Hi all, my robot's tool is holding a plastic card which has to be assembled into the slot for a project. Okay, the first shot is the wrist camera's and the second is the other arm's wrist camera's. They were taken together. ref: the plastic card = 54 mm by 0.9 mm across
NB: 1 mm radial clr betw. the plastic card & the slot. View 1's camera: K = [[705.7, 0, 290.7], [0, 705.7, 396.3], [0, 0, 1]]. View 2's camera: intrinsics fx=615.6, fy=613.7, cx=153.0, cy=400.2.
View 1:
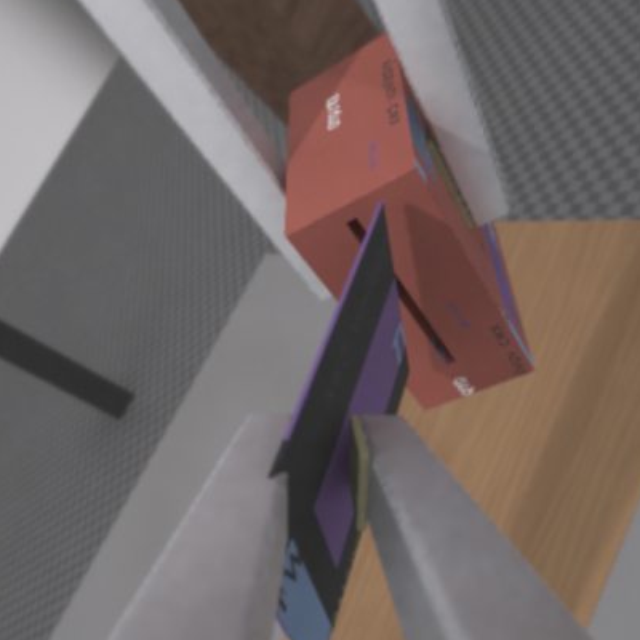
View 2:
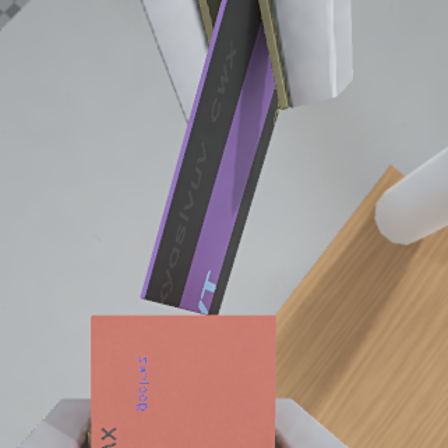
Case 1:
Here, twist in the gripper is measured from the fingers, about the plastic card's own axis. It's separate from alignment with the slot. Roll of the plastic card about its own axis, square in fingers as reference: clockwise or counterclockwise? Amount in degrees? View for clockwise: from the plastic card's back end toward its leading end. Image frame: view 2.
14 deg counterclockwise

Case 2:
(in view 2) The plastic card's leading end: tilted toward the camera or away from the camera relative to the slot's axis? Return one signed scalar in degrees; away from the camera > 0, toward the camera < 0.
7

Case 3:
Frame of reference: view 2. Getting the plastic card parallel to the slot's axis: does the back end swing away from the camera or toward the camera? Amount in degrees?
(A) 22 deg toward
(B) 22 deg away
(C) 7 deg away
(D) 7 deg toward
C

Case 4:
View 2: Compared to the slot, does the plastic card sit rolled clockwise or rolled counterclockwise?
clockwise

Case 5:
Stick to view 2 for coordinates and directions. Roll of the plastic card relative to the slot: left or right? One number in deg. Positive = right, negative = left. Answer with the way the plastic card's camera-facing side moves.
-20

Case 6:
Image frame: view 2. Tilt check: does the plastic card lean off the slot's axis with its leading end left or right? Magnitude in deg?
16 deg left

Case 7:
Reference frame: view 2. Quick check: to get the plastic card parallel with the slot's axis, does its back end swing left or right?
left

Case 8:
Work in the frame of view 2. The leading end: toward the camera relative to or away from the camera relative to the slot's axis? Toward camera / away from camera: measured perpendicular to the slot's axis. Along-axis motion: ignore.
toward

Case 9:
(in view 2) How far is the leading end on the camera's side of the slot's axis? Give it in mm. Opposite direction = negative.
5.4
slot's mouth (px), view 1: (406, 298)
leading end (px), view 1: (396, 295)
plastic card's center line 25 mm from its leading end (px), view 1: (371, 370)
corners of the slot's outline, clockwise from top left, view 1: (345, 223), (356, 217), (456, 361), (446, 365)
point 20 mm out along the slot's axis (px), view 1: (413, 356)
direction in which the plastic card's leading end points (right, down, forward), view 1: [0.31, -0.75, 0.58]
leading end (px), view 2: (185, 309)
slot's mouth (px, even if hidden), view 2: (183, 328)
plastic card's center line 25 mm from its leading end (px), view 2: (217, 198)
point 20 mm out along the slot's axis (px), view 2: (183, 242)
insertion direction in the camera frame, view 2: [0.00, 1.00, 0.04]
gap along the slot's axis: 3.8 mm
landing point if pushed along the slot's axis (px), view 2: (185, 326)
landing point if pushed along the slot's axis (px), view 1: (395, 285)

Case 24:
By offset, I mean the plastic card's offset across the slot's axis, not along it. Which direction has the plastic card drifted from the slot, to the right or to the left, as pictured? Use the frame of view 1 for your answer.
It has drifted to the left.

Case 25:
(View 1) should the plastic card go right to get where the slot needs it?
yes
